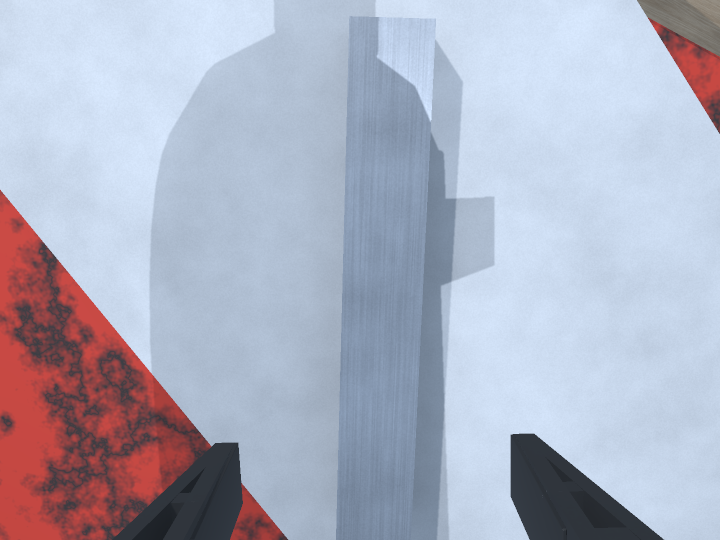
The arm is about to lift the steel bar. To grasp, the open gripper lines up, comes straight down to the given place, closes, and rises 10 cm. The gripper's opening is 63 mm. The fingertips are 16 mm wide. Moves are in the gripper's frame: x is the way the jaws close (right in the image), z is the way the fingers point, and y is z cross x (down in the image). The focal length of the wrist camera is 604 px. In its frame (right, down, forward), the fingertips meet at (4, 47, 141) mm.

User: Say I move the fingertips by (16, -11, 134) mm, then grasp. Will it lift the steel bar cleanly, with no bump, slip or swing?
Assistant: No.
